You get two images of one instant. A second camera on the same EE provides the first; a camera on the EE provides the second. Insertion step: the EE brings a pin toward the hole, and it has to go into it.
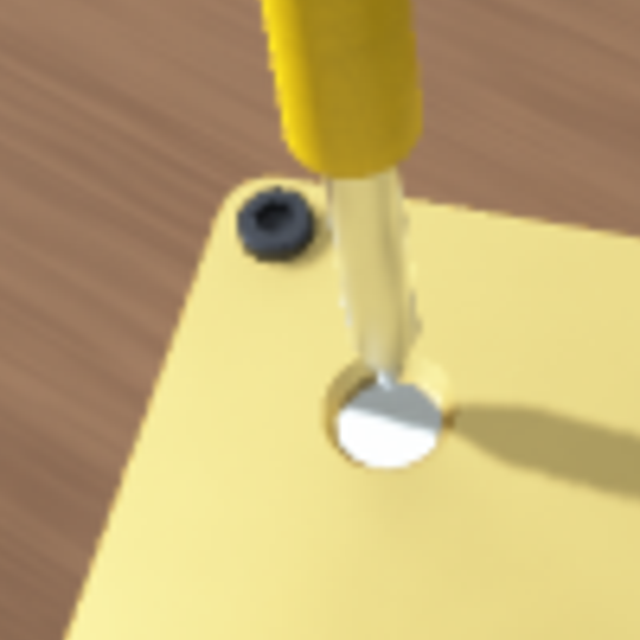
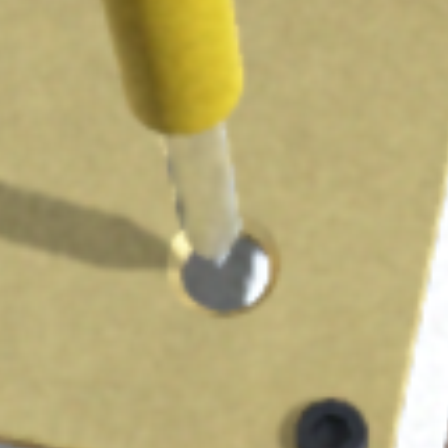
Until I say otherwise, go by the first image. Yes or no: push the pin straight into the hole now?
Yes. It's lined up and straight, so push it straight in.
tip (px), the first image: (391, 386)
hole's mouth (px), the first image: (389, 410)
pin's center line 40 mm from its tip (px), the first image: (346, 72)
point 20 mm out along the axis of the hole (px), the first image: (368, 267)
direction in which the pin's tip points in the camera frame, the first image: [0.06, 0.71, 0.71]
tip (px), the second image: (218, 262)
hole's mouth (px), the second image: (223, 264)
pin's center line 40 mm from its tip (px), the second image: (176, 47)
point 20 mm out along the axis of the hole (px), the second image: (205, 166)
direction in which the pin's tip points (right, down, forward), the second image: [0.06, 0.59, 0.81]
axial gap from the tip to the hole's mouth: 2 mm
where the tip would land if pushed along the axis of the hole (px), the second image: (219, 272)
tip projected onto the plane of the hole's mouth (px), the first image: (393, 400)
